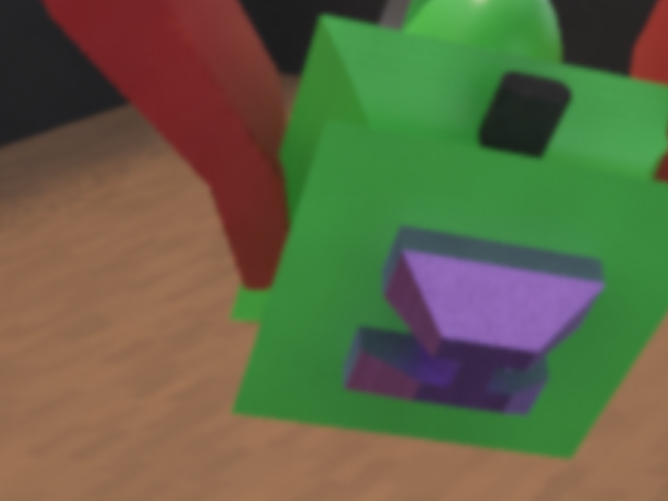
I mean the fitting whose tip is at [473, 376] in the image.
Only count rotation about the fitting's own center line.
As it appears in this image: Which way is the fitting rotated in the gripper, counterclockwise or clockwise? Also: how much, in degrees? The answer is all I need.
clockwise, 19°
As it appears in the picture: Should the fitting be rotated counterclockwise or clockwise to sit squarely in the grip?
counterclockwise
